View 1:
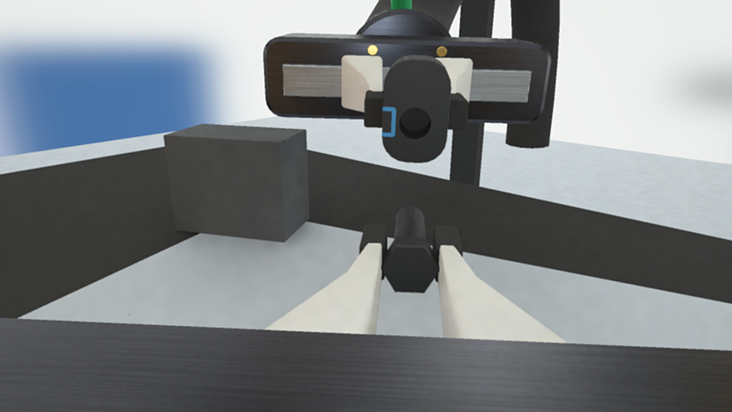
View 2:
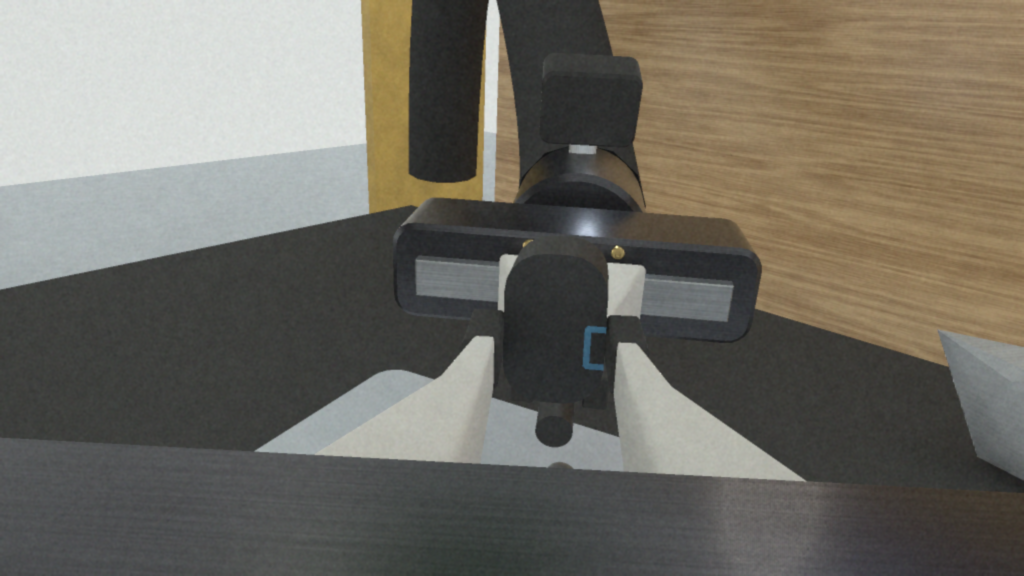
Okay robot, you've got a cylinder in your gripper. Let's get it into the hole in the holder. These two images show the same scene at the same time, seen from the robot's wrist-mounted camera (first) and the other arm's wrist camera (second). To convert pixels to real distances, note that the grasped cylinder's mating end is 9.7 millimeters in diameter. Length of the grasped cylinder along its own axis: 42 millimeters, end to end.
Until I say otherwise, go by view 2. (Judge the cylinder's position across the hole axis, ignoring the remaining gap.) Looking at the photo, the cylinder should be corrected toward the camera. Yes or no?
Yes

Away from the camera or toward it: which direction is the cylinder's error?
Away from the camera.

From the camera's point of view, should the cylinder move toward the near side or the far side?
Toward the near side.

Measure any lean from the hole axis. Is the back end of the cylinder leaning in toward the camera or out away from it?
toward

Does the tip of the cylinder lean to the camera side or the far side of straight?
It leans to the far side, by 5°.

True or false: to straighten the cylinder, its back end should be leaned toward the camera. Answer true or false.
false
